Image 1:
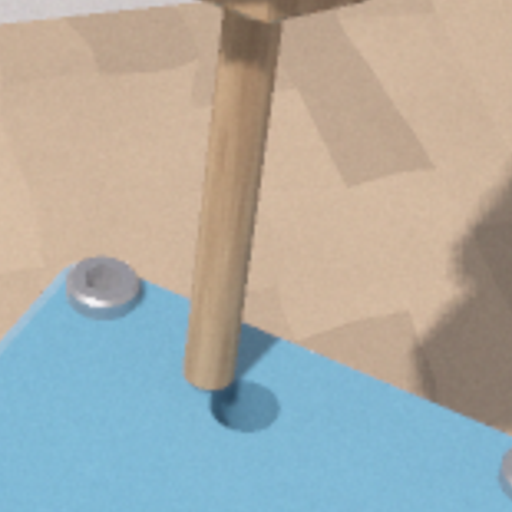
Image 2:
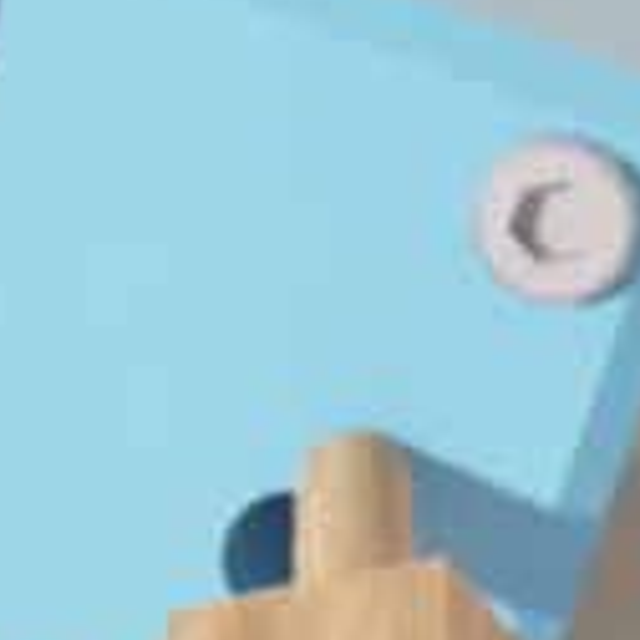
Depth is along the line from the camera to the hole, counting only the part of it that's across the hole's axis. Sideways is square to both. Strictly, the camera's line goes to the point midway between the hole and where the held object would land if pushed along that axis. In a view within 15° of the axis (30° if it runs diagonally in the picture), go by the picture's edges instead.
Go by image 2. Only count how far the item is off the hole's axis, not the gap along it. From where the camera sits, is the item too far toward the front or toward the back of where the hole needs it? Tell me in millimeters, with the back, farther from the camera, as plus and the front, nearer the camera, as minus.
-4 mm

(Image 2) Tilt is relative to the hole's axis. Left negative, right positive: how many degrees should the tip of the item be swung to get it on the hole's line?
7°

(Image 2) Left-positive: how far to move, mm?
1 mm
